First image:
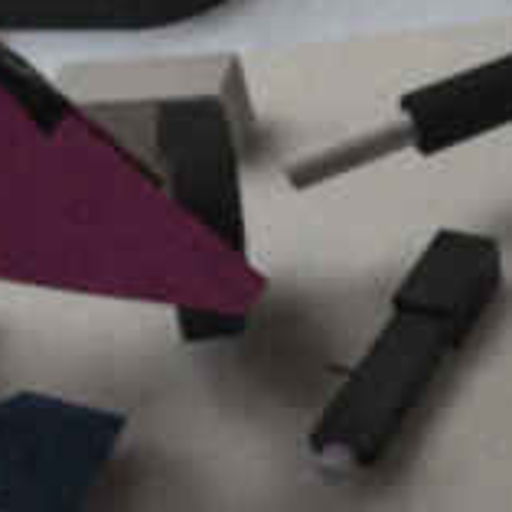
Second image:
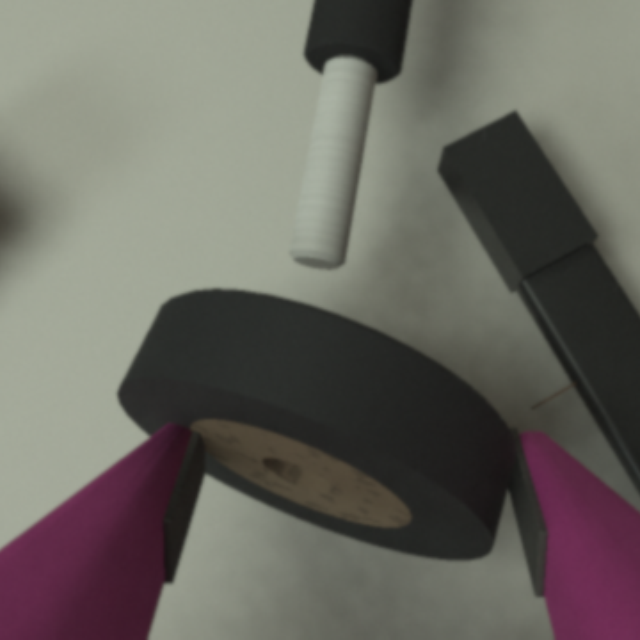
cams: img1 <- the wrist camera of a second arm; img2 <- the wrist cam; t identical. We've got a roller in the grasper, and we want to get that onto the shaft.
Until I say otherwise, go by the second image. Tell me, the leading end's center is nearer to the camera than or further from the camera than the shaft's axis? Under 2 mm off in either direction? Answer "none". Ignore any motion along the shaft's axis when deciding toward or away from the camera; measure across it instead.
none
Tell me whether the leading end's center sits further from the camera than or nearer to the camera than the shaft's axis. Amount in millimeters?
1.0 mm further
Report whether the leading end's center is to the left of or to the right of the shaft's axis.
right
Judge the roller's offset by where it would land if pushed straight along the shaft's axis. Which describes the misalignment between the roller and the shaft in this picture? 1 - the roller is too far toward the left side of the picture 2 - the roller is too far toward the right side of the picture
2
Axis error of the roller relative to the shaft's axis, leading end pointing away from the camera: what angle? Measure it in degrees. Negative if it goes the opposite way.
12.5
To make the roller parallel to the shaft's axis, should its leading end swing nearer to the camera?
yes
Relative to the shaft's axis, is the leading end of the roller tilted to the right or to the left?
right
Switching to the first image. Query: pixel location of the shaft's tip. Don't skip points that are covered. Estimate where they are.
(288, 175)
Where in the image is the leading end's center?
(230, 218)
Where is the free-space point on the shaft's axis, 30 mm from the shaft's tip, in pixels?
(150, 230)
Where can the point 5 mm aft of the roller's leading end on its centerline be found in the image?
(204, 220)
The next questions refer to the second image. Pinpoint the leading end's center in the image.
(332, 386)
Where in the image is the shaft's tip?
(316, 263)
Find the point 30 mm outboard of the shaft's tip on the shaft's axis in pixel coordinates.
(272, 506)
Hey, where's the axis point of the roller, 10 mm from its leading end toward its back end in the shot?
(303, 462)
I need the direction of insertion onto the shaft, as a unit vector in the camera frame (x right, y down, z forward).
[0.17, -0.91, 0.38]
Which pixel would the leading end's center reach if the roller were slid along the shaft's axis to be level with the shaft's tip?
(351, 271)
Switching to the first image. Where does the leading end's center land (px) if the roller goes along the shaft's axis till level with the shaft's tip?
(298, 191)
